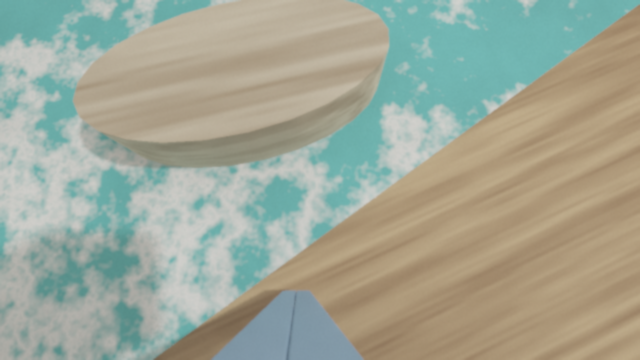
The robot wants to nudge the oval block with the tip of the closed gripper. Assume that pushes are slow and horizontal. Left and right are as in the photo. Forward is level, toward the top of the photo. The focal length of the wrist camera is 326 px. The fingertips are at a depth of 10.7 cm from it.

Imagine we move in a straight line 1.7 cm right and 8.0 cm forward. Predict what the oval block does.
It slides, and turns counterclockwise by about 20° (seen from above).
